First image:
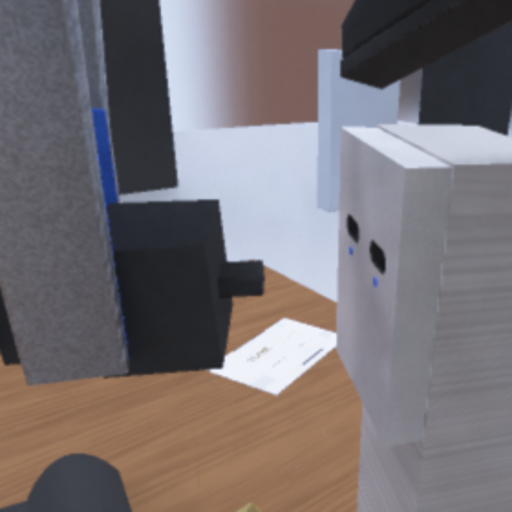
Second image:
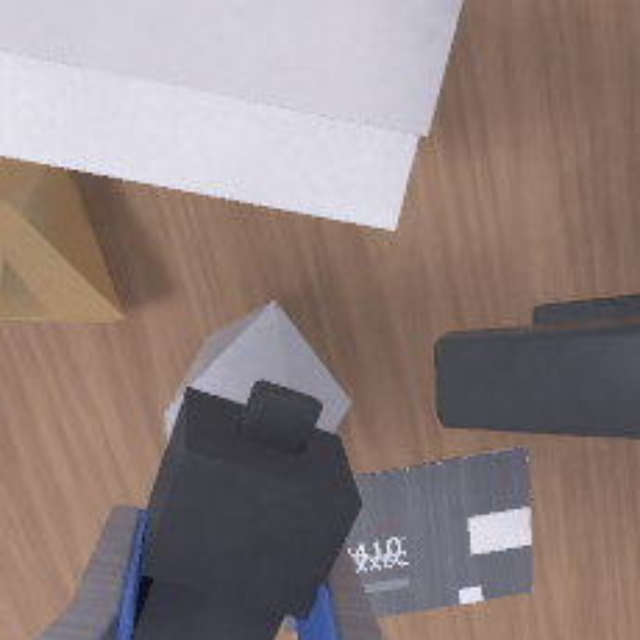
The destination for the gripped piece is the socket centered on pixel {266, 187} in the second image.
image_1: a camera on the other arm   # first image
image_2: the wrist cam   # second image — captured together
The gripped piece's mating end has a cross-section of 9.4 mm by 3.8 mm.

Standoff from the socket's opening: 23.0 mm
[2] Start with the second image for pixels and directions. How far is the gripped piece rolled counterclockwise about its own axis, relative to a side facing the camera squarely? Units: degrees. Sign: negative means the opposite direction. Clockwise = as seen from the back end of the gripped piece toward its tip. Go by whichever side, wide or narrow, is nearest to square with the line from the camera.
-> -12.3
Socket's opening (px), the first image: (377, 256)
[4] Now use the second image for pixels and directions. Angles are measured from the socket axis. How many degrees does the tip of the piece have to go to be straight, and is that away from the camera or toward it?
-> 2.3°, away from the camera
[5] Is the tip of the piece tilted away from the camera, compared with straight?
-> No
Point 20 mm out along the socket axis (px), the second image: (234, 358)
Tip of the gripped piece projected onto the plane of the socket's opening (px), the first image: (390, 268)
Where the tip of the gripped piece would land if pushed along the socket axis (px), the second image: (331, 200)
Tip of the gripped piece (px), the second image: (289, 393)
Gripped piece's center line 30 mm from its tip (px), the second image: (212, 582)
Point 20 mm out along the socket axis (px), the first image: (274, 263)
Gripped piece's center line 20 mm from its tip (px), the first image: (140, 284)
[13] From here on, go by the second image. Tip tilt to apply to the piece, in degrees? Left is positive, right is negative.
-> +9.4°
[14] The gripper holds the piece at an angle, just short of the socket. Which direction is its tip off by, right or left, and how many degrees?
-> Right, 9.4 degrees
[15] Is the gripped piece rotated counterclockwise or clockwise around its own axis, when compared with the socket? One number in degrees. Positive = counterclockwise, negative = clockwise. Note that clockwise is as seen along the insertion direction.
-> -1.8
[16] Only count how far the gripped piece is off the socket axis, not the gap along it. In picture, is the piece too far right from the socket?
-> Yes
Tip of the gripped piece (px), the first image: (263, 277)
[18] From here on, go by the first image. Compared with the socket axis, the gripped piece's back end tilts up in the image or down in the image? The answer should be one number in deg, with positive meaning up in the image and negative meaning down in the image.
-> 0.4
